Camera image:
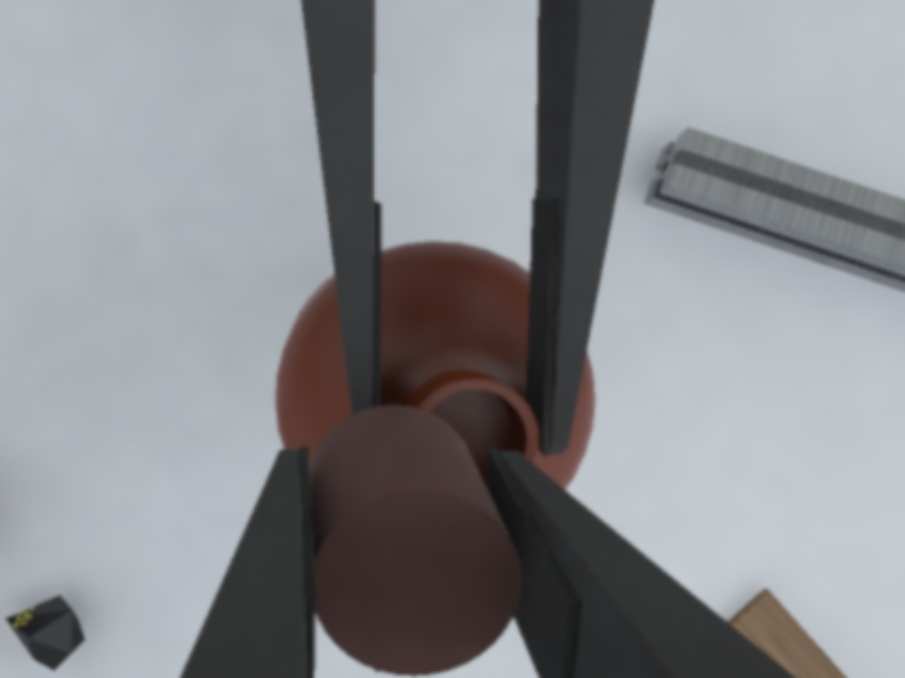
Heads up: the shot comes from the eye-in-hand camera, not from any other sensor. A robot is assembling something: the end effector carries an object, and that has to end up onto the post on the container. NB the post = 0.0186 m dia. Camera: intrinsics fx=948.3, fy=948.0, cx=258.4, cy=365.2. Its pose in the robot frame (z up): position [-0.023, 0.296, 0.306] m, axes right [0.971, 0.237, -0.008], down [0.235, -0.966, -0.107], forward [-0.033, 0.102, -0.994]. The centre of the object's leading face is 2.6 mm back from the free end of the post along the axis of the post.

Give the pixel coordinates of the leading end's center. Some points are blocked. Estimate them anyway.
(390, 483)
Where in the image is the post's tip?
(474, 440)
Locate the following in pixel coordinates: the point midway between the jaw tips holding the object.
(395, 492)
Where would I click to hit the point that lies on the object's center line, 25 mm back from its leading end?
(411, 570)
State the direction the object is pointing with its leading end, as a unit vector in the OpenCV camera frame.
[0.03, -0.29, 0.96]
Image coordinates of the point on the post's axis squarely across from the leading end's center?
(477, 443)
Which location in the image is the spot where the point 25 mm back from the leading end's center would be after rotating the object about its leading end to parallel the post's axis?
(408, 528)
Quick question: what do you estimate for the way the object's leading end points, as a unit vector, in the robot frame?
[-0.07, 0.39, -0.92]
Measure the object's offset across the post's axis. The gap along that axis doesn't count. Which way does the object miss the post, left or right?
left
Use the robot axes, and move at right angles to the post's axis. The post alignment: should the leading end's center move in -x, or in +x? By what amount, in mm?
+x, 10.5 mm
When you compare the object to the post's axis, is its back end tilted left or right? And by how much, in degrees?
right, 1°
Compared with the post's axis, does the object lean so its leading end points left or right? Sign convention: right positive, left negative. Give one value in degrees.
-1
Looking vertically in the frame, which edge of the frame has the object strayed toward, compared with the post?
The bottom edge
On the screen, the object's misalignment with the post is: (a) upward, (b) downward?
(b) downward
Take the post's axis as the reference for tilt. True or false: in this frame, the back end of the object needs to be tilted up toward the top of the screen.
True
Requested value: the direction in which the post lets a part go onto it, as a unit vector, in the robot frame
[0.00, 0.20, -0.98]
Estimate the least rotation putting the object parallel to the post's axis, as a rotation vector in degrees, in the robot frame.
[-11, -4, -1]
